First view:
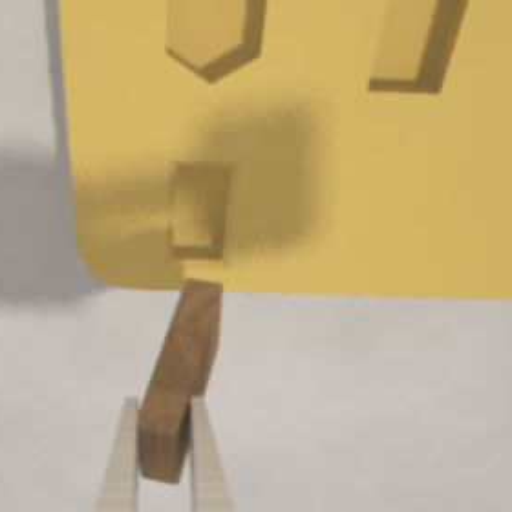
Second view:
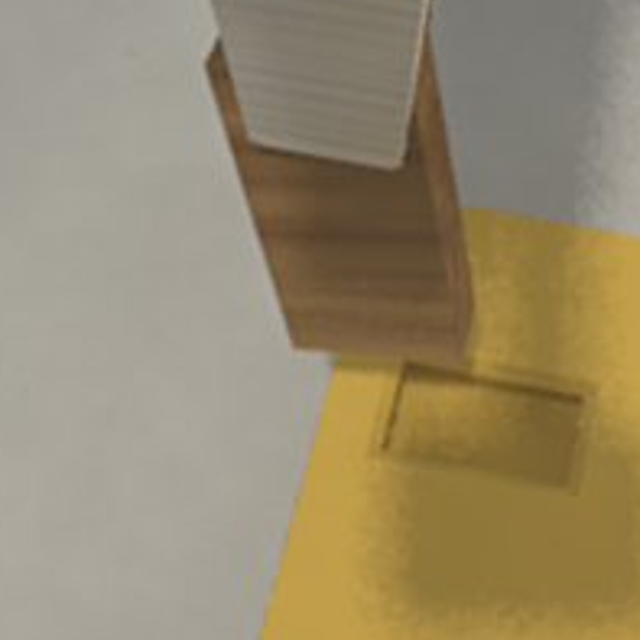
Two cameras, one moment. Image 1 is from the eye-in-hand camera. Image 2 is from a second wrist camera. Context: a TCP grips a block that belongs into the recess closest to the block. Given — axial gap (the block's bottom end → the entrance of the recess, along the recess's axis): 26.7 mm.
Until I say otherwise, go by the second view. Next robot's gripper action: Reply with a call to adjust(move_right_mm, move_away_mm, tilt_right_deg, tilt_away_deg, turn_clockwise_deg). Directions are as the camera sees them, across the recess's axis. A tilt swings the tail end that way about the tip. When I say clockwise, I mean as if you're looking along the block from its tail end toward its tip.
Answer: adjust(14.6, -2.3, 7, -17, 2)
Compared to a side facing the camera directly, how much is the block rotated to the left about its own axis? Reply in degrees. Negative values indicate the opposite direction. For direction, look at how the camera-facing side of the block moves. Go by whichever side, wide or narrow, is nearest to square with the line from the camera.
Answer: 23.0
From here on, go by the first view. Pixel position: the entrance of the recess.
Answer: (200,218)
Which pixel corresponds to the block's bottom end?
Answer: (204,310)
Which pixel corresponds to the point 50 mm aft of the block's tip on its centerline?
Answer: (159,452)
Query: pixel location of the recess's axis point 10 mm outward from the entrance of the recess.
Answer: (202,234)
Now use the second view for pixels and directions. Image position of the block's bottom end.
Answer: (385,332)
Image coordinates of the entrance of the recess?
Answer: (484,418)
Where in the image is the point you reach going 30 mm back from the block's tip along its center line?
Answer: (347,171)
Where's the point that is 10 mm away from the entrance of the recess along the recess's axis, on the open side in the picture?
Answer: (485,393)
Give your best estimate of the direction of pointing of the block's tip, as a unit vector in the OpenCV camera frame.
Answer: [0.18, 0.66, 0.72]
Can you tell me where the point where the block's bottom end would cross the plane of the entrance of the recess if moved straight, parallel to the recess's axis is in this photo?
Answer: (392,406)
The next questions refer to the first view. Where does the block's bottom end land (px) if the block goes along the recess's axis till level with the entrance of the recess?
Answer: (200,262)
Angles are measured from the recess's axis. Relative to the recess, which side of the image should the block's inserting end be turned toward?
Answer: Left
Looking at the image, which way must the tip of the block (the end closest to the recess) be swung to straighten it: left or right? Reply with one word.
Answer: left
